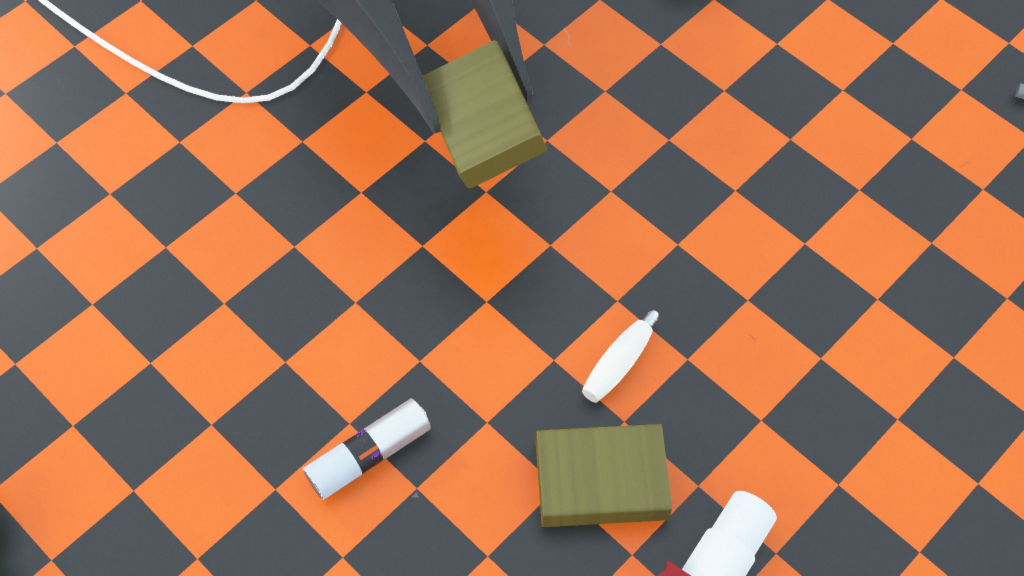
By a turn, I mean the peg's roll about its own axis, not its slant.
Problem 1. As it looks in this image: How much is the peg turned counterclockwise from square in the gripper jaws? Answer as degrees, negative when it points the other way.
18
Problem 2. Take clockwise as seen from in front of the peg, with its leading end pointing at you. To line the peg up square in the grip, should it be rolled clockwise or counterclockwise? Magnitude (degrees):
clockwise, 18°
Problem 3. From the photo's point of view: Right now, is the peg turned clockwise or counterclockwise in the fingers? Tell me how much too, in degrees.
counterclockwise, 18°
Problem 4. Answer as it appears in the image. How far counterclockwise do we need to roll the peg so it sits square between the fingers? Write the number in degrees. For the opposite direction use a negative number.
-18
